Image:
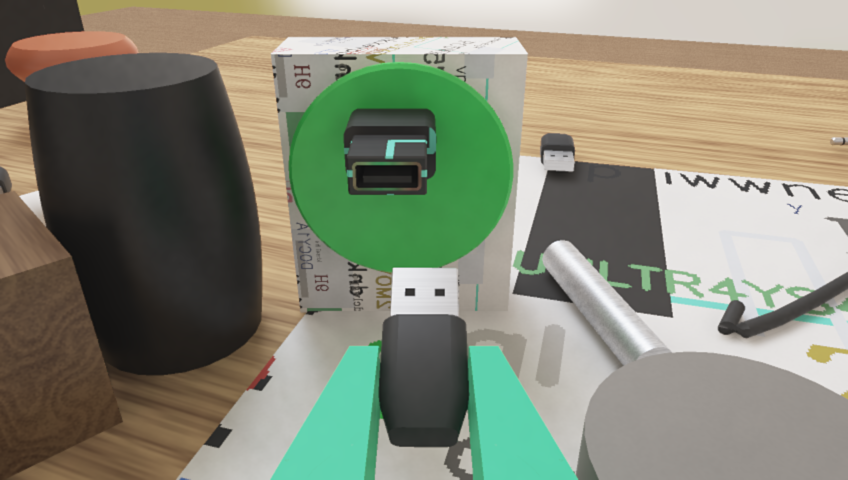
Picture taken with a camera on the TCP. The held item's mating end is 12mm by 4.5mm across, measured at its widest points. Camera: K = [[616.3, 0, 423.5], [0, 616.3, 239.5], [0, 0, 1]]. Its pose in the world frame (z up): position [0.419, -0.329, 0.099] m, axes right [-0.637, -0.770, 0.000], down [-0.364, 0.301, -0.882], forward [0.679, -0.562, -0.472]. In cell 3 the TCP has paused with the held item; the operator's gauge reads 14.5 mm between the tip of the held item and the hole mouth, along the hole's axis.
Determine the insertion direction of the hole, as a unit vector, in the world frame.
[0.77, -0.64, 0.00]

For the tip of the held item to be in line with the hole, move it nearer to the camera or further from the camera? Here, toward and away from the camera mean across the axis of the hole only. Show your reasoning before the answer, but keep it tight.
Tip at (425, 274), hole at (387, 176)
Gap along the axis ≈ 14.5 mm
Pushed straight in, it lands at (425, 238)
Its miss has a component of 59.2 px further from the camera
Scale that way ≈ 4.47 px/mm
Offset = 59.2 / 4.47 = 13.2 mm
So: nearer

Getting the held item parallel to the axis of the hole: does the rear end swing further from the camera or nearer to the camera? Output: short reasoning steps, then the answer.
If it were straight, the held item would be seen about 31° from end-on
It's seen about 53° from end-on
Its rear end leans 53 - 31 = 22° further from the camera, so its tip points nearer to the camera
So: nearer

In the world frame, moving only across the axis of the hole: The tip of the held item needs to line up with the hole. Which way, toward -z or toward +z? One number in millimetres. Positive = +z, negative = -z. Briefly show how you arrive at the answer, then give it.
Move to the right ≈ -8.4 mm, along [-0.64, -0.77, -0.07]
Move further from the camera ≈ -13.2 mm, along [0.04, 0.05, -1.00]
z: -8.4 × -0.07 + -13.2 × -1.0 = 13.8 mm
So: 13.8

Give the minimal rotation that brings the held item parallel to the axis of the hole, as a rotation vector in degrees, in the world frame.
[14, 16, 1]

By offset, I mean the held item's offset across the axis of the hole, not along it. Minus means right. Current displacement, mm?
-8.4 mm

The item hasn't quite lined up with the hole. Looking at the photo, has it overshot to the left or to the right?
It has overshot to the right.

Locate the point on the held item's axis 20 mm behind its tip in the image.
(424, 370)

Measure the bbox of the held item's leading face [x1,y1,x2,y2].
[392, 266, 457, 281]

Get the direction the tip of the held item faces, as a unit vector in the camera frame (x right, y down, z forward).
[0.01, -0.76, 0.65]
